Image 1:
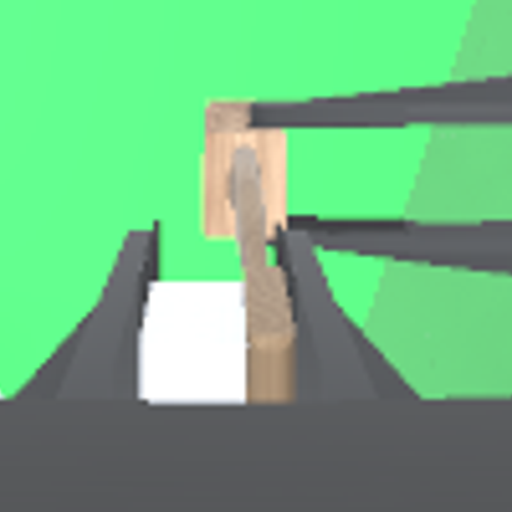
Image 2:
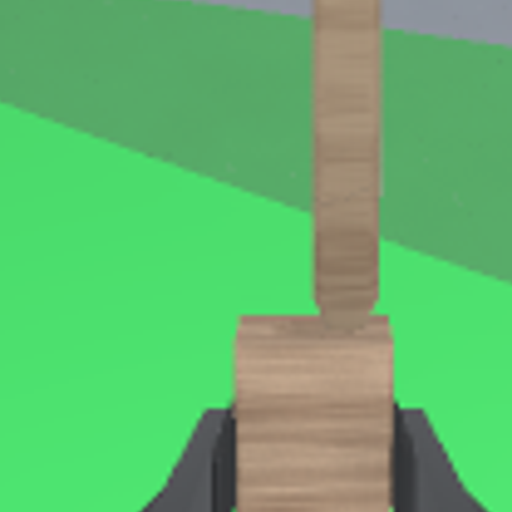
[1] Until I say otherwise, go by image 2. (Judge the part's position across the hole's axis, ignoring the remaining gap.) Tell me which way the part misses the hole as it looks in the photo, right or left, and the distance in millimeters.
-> Right, 3.8 millimeters
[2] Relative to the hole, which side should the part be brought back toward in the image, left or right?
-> Left
